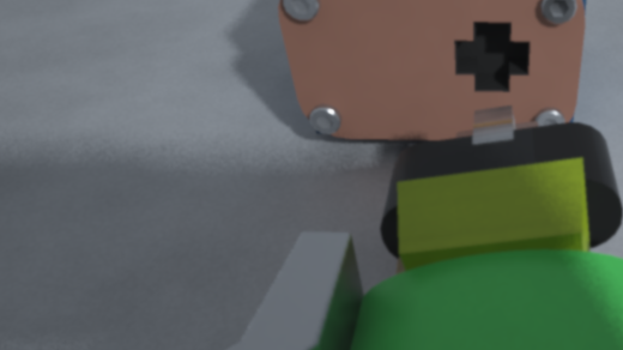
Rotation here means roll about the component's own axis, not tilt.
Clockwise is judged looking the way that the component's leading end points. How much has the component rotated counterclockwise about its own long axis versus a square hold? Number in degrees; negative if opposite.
10
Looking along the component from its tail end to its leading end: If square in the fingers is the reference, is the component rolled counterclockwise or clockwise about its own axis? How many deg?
10° counterclockwise
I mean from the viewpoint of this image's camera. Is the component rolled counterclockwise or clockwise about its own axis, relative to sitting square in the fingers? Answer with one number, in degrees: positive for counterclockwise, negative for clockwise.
10
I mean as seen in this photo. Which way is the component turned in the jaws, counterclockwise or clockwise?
Counterclockwise
